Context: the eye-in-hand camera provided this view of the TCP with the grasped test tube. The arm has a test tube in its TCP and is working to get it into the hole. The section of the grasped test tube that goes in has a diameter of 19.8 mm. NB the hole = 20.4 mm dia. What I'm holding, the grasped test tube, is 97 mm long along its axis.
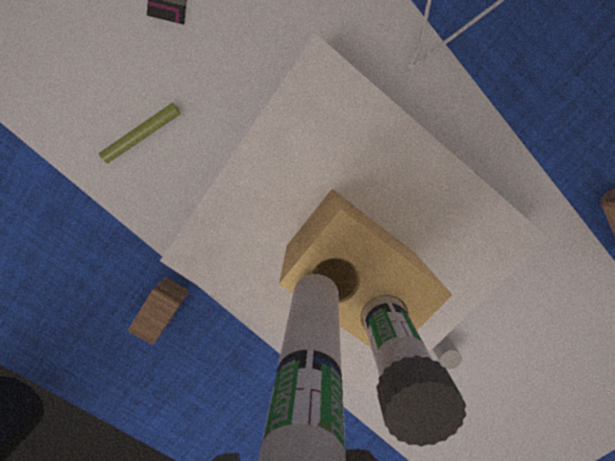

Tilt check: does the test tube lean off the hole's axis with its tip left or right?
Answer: right

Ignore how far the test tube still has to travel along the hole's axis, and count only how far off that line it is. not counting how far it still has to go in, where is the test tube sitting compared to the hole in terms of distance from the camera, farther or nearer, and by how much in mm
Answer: farther, 3.9 mm

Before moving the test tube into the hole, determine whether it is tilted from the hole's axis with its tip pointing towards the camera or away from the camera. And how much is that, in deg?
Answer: 3° towards

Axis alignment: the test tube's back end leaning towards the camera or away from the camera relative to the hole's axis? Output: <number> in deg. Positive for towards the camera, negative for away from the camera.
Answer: -3
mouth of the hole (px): x=334, y=281
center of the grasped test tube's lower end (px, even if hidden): x=315, y=293
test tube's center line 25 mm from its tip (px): x=312, y=328
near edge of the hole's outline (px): x=332, y=259
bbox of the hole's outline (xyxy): [311, 259, 357, 301]
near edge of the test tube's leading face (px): x=313, y=275
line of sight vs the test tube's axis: 31°
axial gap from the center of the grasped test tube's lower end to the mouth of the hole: 1.9 mm
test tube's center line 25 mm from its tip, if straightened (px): x=317, y=325
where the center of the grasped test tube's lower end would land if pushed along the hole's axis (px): x=315, y=291
